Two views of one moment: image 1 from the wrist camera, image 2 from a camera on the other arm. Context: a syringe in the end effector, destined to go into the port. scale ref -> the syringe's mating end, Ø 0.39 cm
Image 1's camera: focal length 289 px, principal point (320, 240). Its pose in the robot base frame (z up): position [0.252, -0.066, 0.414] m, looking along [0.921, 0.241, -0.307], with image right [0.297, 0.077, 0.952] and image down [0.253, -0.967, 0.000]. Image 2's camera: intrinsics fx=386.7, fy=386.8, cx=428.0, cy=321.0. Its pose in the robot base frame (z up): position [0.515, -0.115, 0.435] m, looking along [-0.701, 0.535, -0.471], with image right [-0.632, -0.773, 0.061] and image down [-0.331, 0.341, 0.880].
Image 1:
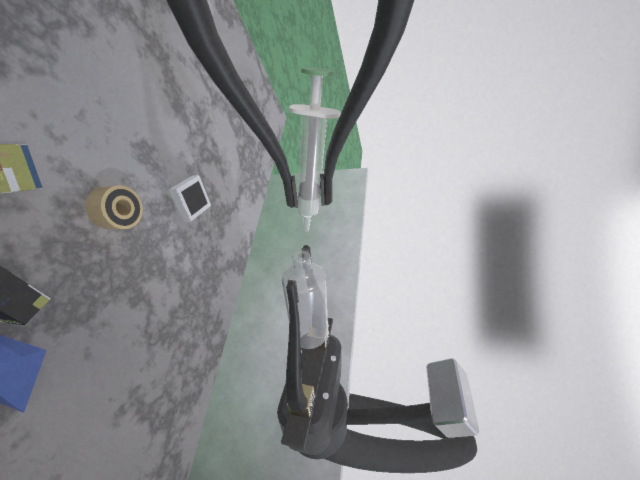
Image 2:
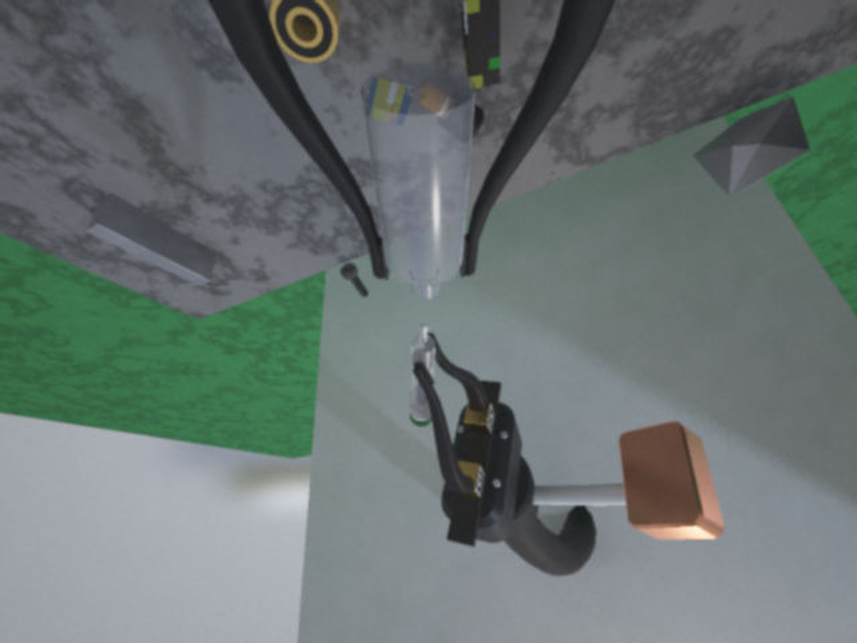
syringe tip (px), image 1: (306, 229)
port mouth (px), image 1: (301, 255)
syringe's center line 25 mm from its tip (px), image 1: (309, 189)
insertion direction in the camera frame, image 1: [0.04, 0.80, 0.60]
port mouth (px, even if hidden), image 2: (424, 289)
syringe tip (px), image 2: (424, 325)
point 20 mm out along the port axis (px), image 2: (425, 319)
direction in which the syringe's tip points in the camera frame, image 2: [0.03, -0.69, -0.72]
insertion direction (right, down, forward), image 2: [-0.02, -0.59, -0.80]
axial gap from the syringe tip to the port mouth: 18.9 mm
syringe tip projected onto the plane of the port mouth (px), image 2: (422, 297)
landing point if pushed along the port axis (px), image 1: (308, 255)
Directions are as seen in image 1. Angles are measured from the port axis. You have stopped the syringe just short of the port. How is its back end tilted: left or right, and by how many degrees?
Right, 8°
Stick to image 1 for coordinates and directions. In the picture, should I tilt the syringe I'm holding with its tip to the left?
No
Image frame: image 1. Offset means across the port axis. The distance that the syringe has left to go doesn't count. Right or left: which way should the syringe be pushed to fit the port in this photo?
It should be pushed to the left.
